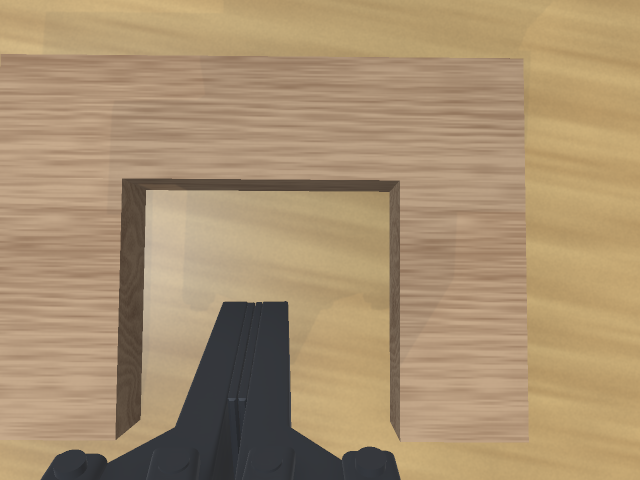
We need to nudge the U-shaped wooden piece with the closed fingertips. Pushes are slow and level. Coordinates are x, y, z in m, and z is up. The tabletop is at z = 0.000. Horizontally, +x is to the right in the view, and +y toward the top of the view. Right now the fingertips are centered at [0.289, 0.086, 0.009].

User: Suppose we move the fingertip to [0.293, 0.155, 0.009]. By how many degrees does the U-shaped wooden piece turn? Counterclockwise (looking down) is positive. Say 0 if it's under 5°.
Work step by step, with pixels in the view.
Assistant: The push goes from [257, 344] to [273, 59].
In the view, it goes mostly up.
The center of mass is at [264, 214].
The push's line passes through the center of mass.
Pushing up, through the center of mass, slides it with almost no turn.
Answer: 0

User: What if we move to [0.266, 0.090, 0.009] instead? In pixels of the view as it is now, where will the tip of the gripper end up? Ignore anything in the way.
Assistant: [161, 329]

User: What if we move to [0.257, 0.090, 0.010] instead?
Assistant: [121, 326]
